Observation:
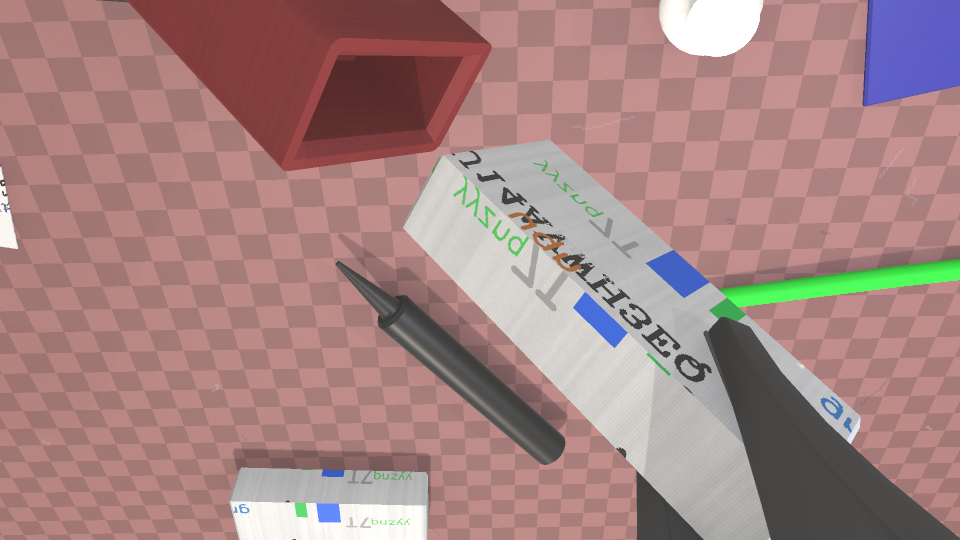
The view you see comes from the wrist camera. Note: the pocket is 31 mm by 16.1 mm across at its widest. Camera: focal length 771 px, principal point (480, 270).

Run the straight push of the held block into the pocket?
Yes. It's lined up and straight, so push it straight in.
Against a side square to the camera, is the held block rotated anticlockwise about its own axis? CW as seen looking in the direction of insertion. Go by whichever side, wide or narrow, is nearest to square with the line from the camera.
yes
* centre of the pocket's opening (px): (394, 103)
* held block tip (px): (477, 177)
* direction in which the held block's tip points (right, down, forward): [-0.67, -0.67, 0.32]
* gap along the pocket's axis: 20.4 mm
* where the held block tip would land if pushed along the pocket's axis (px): (396, 100)
